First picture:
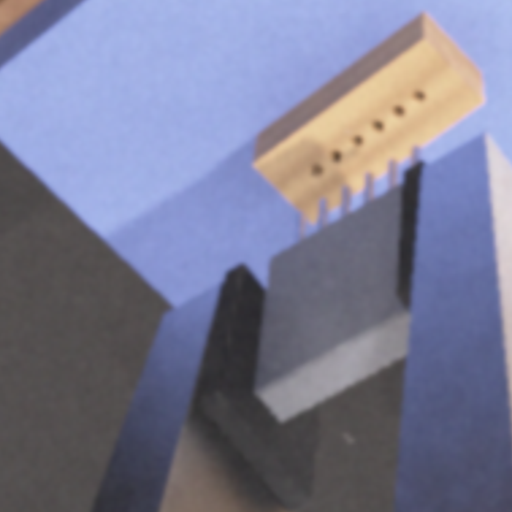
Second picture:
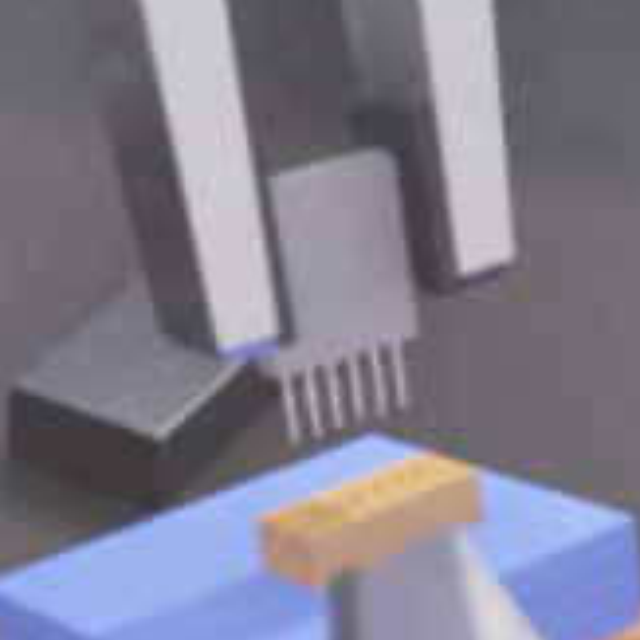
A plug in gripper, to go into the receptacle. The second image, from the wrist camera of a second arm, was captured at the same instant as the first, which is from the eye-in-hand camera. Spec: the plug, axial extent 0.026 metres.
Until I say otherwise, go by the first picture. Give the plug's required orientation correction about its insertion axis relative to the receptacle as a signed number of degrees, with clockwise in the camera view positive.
-6°
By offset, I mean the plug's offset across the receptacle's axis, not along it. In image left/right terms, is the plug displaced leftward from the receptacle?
Yes
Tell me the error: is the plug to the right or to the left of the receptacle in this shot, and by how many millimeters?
To the left, 0.7 millimeters
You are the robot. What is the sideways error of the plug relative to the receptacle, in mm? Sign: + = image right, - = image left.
-0.7 mm
